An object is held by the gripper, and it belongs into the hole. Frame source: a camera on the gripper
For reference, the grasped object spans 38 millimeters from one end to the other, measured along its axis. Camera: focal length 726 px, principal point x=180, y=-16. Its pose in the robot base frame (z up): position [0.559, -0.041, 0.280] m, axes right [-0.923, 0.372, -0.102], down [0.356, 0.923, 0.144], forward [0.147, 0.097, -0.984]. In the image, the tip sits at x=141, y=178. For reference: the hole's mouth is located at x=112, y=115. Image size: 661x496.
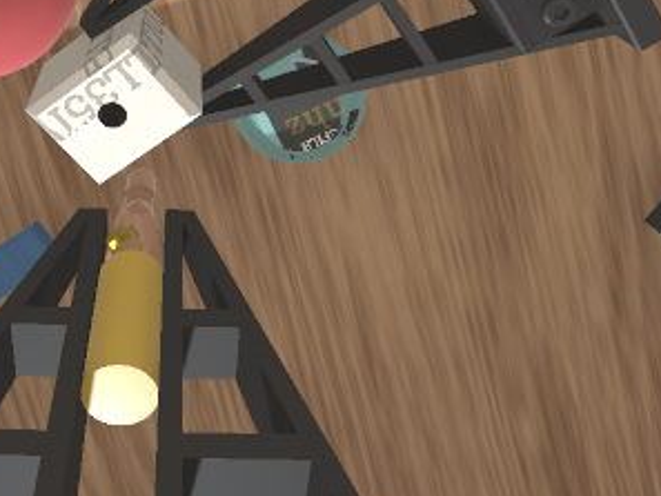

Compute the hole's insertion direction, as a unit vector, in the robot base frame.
[0.01, -0.23, -0.97]
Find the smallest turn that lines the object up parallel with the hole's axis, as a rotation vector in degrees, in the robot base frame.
[-2, 1, 0]
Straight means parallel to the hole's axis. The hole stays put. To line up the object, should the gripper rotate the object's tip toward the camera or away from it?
Rotate the tip 2° toward the camera.
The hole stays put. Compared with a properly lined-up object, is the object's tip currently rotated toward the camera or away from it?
The tip is rotated 2° away from the camera.
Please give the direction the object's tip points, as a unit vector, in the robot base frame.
[0.02, -0.20, -0.98]
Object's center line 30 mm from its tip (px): x=126, y=333
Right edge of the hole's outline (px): x=125, y=117
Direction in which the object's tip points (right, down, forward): [0.01, -0.32, 0.95]
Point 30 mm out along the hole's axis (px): x=92, y=229
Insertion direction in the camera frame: [0.00, -0.35, 0.94]
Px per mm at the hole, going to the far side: 5.0
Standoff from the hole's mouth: 19 mm
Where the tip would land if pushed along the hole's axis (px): x=147, y=111
